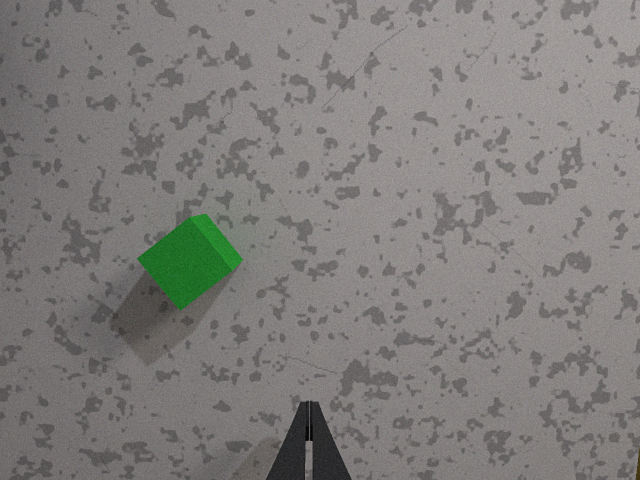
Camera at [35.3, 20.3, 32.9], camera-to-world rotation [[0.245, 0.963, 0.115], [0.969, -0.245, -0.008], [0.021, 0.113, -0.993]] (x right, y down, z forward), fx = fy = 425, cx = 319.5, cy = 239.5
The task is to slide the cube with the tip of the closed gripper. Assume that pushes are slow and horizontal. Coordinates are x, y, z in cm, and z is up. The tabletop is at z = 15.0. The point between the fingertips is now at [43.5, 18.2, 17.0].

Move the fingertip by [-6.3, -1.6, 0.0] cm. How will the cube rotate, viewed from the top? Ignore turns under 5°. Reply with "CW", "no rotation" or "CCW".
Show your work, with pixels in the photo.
The push goes from [309, 407] to [225, 265].
In the photo, it goes mostly up.
The center of mass is at [194, 259]. Projected to the push's height, it's at [188, 262].
The push's line passes right of the center of mass.
Pushing up, right of the center of mass, turns it counterclockwise.
Answer: CCW
